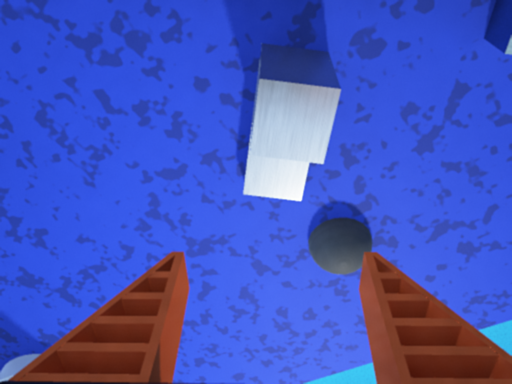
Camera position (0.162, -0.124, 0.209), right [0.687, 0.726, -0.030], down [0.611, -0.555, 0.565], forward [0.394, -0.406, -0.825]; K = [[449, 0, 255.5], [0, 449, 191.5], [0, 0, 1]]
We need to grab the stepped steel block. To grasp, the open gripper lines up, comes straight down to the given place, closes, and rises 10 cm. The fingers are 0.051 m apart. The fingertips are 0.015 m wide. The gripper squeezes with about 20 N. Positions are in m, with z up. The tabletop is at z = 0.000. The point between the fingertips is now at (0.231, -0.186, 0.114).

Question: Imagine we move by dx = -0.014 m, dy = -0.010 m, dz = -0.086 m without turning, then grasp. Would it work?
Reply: No

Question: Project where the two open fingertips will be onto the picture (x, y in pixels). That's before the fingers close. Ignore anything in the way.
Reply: (179, 128) and (292, 127)
